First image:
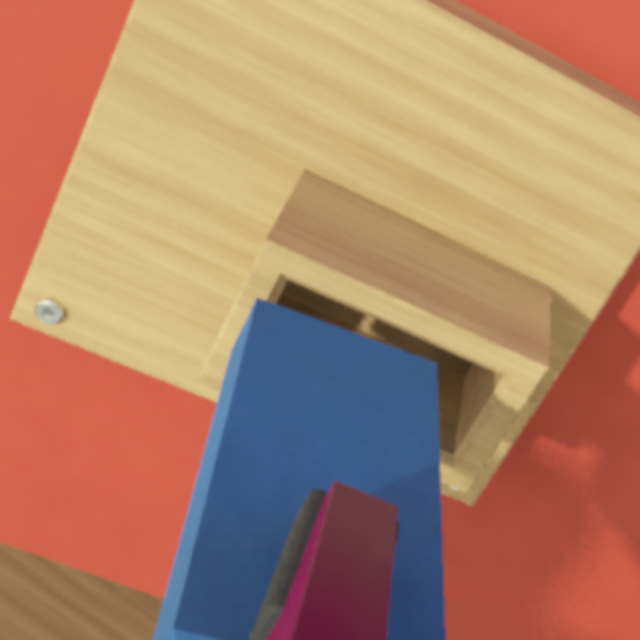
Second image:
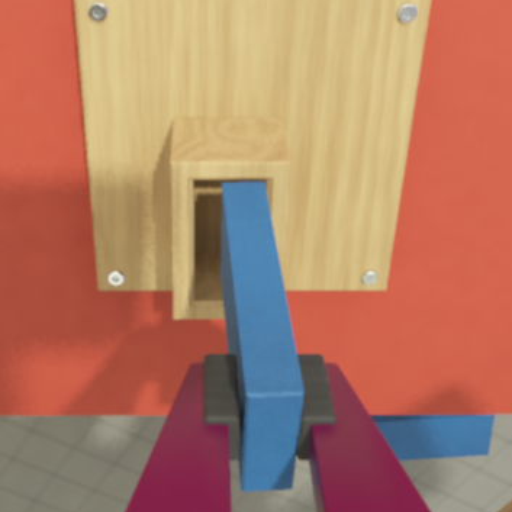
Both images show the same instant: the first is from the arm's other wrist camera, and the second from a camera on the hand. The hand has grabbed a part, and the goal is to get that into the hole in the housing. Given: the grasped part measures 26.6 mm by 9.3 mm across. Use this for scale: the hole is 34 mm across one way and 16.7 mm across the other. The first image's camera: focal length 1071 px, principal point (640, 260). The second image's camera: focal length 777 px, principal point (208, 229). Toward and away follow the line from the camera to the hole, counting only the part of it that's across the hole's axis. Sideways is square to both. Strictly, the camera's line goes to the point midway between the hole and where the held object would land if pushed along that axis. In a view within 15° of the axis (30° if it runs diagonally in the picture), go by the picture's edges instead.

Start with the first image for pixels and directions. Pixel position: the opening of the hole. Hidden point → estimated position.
(373, 376)
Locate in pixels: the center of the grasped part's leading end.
(336, 354)
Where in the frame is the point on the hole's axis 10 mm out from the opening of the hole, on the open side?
(362, 416)
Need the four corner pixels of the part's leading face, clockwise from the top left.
(259, 299), (432, 362), (407, 405), (236, 346)
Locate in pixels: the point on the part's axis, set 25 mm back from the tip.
(323, 466)
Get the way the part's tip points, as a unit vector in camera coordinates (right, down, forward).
[-0.18, -0.47, 0.86]
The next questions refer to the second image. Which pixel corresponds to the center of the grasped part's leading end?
(241, 229)
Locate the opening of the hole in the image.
(228, 246)
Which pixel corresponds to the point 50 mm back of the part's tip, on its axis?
(264, 401)
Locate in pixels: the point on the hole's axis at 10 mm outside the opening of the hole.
(230, 270)
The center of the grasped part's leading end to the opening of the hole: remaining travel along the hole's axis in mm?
2.6 mm
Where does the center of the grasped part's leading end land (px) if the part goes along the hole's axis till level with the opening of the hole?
(240, 223)
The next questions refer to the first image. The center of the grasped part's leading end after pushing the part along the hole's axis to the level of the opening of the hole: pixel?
(340, 345)
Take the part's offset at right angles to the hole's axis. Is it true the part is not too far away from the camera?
Yes
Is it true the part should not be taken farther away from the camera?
No
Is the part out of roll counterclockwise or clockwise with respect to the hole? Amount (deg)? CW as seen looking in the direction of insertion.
0°
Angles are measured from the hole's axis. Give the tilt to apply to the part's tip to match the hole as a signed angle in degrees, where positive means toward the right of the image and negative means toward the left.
+7°
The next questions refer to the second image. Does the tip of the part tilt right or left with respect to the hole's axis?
left
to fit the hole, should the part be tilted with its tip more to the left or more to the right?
right
